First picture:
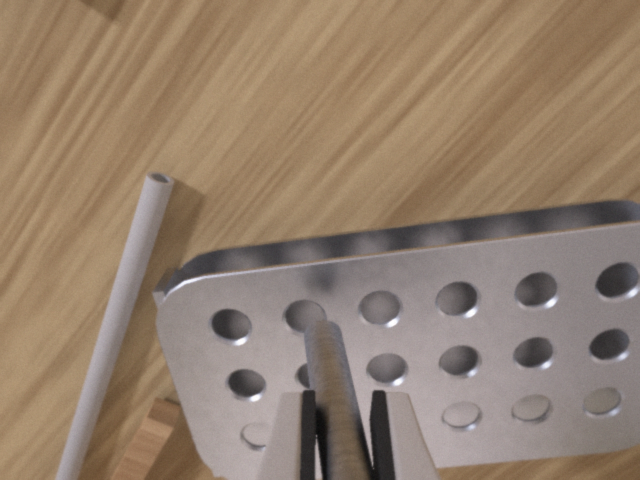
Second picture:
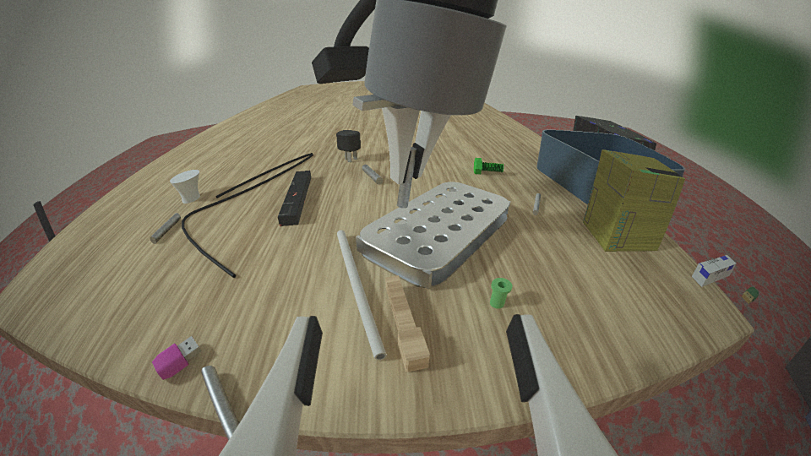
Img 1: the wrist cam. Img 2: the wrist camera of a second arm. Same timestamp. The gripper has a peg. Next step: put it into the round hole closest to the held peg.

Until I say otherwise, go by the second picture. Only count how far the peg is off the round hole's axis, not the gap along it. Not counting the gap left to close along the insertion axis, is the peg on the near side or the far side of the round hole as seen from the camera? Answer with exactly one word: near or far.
far
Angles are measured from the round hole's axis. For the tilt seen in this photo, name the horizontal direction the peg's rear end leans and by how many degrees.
Right, 7.8°
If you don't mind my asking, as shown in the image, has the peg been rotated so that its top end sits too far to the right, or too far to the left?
Its top end sits 7.8° too far to the right.
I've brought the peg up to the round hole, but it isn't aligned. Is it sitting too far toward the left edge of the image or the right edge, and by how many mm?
The right edge, 1.7 mm
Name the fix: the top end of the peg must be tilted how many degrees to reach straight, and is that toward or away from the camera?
2.0 degrees toward the camera
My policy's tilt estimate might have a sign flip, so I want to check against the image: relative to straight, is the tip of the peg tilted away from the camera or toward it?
The tip is tilted toward the camera.
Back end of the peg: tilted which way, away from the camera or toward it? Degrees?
Away from the camera, 2.0°
